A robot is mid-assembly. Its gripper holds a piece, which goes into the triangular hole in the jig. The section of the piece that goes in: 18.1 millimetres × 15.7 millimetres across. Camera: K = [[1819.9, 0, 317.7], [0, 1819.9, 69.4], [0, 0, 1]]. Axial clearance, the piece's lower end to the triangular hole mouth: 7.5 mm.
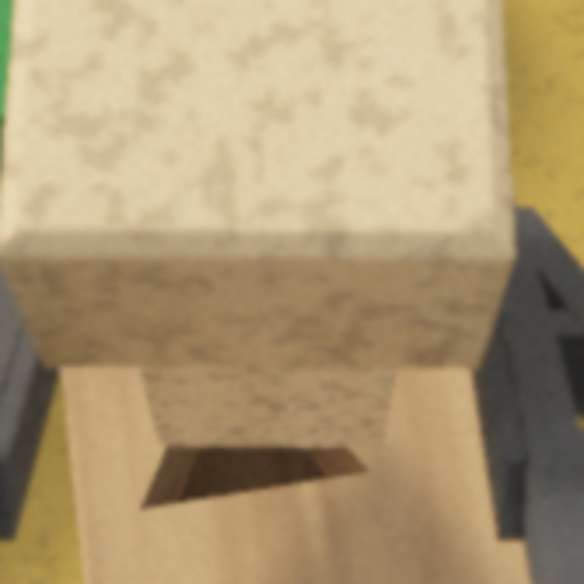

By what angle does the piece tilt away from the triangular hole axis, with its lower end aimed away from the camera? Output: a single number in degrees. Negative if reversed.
+3
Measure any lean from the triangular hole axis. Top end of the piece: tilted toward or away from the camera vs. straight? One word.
toward
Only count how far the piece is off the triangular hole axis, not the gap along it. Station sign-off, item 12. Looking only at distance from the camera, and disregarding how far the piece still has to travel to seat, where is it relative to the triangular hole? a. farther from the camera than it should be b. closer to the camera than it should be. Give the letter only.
a
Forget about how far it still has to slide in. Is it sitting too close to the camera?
No
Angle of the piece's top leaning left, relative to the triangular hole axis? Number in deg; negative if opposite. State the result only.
0
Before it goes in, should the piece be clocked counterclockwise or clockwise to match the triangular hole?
counterclockwise
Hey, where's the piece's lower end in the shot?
(272, 383)
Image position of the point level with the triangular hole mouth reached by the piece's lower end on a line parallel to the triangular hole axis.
(274, 412)
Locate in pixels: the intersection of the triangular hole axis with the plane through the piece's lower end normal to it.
(241, 398)
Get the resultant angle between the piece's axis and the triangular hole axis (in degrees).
3 degrees
